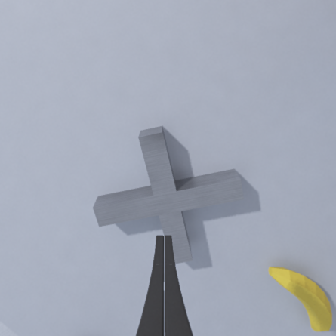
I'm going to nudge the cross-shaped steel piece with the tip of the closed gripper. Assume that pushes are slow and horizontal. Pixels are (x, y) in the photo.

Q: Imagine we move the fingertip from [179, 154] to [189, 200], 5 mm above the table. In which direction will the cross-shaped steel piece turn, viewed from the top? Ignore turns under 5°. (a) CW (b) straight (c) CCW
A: a
